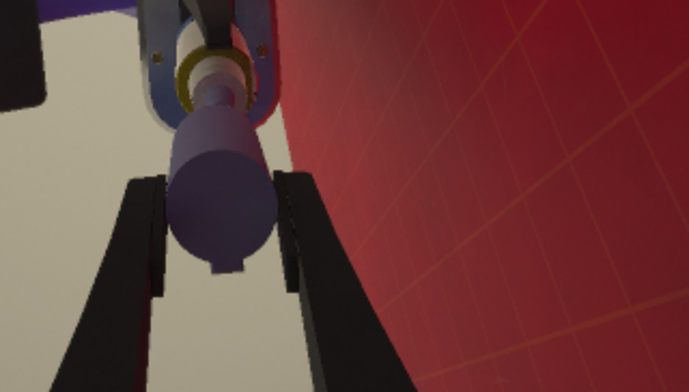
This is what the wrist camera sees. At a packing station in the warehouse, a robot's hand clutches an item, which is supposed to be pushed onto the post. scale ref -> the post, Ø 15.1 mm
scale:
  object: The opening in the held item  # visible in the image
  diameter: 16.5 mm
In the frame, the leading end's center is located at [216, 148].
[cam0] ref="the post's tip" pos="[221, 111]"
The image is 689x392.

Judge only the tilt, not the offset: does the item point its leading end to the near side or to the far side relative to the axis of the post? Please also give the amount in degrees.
Far side, 4°
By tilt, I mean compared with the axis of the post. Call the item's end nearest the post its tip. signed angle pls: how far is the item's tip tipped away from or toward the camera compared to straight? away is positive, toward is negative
+4°
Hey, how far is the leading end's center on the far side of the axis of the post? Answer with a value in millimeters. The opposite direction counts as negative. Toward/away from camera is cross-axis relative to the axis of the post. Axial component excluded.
3.4
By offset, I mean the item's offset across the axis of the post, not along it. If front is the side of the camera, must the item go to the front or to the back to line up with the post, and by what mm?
To the front, 3.4 mm.
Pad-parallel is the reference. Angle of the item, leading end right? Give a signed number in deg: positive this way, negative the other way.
-1
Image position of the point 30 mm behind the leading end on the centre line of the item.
[220, 197]
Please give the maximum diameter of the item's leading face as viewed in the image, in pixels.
89 px
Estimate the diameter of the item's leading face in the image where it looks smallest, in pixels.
87 px
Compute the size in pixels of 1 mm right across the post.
4.3
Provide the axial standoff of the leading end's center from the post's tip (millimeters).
14.5 mm
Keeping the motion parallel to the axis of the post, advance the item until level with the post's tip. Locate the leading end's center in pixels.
[213, 126]
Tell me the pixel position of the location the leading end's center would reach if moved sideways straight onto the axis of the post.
[225, 131]
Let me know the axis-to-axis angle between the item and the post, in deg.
4°
